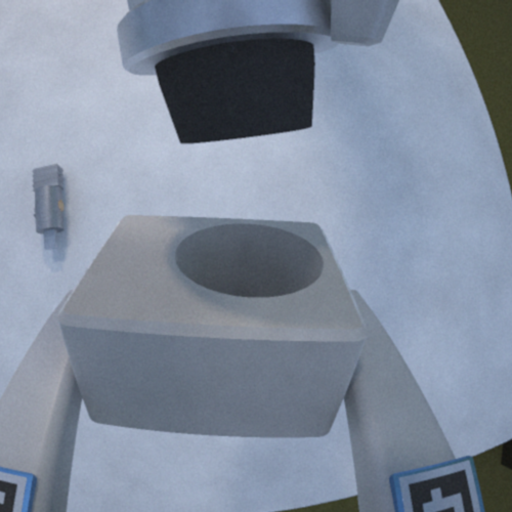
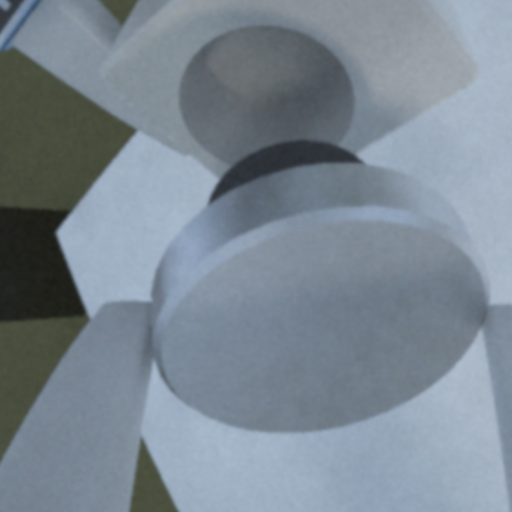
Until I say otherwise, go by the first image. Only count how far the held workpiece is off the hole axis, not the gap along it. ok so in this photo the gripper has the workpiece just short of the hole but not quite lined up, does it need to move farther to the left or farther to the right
farther to the right
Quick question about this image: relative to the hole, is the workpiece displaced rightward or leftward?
It's displaced leftward.
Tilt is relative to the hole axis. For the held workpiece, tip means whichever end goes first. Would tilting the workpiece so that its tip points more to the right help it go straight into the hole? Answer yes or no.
no
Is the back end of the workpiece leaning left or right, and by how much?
Left, 10°
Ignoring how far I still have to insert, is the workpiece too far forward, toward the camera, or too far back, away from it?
It's too far back.
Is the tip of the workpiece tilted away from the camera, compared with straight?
No
